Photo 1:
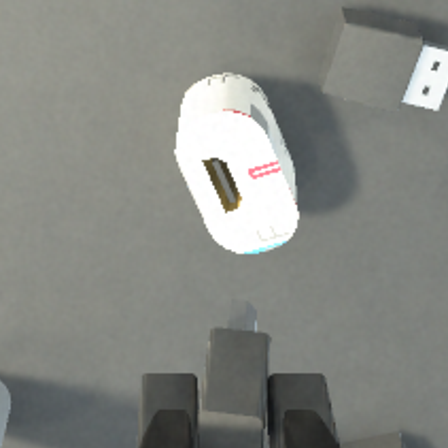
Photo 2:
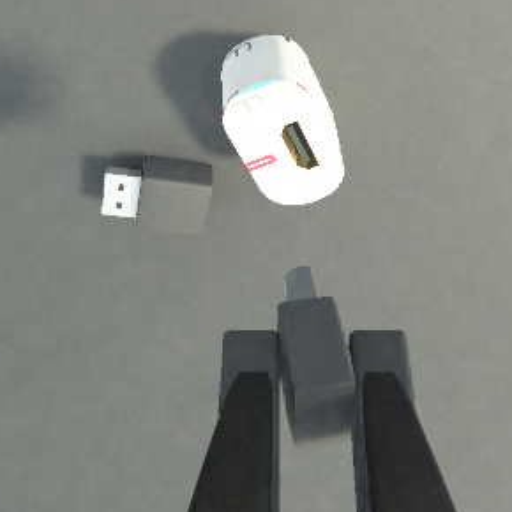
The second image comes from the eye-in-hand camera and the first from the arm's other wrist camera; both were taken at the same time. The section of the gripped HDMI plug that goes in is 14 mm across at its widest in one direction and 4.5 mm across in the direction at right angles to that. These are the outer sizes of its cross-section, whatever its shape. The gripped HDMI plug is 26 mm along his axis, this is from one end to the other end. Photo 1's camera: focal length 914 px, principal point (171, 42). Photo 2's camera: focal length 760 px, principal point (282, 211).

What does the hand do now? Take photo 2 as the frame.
Tilt the gripped HDMI plug's back end 4.6 degrees left, pivoting on its tip. Roll it 22.3 degrees counterclockwise, as seen from its back end. Move the gripped HDMI plug 4.4 mm right and 2.1 mm farther from the camera. Then push it straight in.
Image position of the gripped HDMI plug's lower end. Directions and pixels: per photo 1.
(243, 330)
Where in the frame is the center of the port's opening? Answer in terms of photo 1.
(224, 184)
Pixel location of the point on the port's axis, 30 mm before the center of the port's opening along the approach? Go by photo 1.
(220, 272)
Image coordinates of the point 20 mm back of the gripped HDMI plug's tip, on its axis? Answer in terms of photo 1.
(232, 421)
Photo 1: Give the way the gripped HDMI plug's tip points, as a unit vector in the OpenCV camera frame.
[0.15, -0.44, 0.89]
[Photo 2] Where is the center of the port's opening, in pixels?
(298, 147)
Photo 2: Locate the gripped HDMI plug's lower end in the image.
(296, 292)
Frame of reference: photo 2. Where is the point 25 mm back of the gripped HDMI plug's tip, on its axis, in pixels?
(322, 410)
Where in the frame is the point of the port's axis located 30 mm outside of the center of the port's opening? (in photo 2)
(312, 243)
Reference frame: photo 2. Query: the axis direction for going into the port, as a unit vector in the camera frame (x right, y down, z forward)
[-0.08, -0.69, 0.72]
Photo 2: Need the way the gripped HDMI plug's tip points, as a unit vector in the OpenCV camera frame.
[-0.15, -0.67, 0.73]
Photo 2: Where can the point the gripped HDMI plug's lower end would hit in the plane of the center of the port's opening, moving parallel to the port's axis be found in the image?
(278, 142)
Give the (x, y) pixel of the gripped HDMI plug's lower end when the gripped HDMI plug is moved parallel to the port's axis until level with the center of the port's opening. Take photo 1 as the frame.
(244, 191)
